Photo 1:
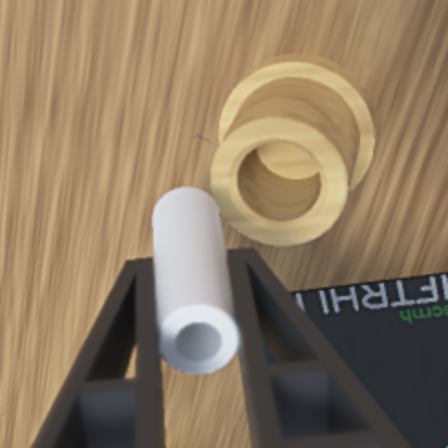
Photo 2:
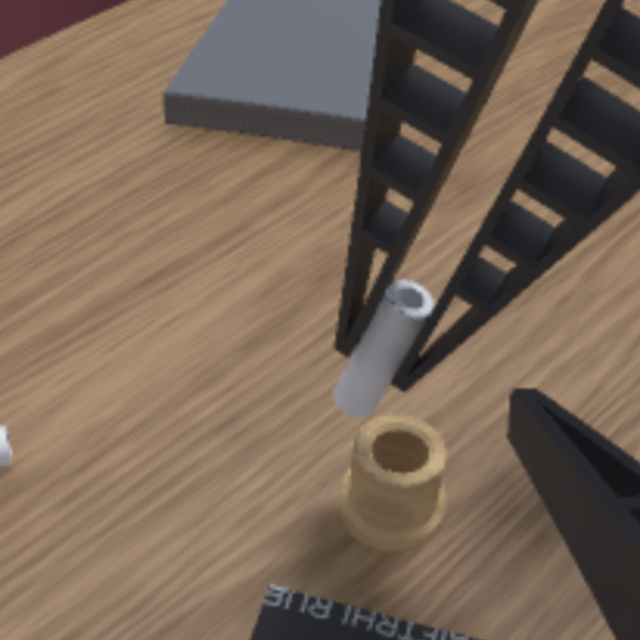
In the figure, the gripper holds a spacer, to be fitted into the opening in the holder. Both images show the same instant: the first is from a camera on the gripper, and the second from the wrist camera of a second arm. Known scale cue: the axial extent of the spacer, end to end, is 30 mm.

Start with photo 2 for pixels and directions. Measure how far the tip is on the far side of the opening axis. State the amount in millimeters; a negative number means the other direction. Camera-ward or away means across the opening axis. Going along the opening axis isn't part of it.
2.7
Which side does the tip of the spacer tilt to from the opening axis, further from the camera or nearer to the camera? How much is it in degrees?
Further, 4°
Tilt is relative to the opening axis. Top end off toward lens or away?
toward
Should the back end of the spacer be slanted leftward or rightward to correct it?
It should be slanted leftward.
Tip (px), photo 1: (186, 218)
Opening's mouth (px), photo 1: (277, 185)
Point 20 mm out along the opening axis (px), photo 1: (248, 260)
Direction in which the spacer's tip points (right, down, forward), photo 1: [-0.03, -0.56, 0.83]
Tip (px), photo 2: (354, 399)
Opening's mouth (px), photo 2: (400, 447)
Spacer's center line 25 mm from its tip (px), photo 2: (401, 314)
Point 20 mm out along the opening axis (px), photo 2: (412, 373)
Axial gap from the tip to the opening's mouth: 8.8 mm
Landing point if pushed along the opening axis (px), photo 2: (351, 430)
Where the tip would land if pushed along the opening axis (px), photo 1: (201, 188)
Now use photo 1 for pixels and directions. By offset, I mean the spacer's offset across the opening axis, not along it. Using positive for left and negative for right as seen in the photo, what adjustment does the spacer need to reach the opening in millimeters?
-9.0 mm
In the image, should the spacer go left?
No
